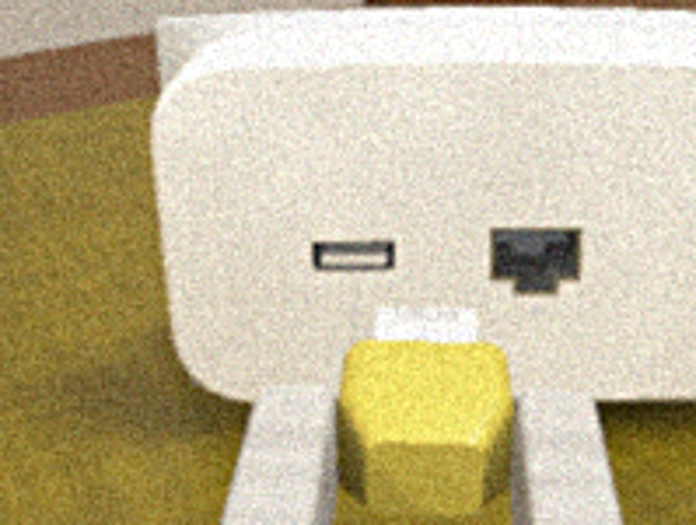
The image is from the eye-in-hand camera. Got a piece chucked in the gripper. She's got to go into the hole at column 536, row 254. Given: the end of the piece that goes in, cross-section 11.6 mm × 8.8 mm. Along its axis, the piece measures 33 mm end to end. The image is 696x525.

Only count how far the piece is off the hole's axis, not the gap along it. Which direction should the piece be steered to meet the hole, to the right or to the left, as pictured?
It should be steered to the right.

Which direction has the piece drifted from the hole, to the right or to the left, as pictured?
It has drifted to the left.

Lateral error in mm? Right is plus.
-15.6 mm

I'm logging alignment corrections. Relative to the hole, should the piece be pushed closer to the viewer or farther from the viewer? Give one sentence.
It should be pushed farther from the viewer.

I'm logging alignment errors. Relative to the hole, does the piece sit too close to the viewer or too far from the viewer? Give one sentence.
It sits too close to the viewer.
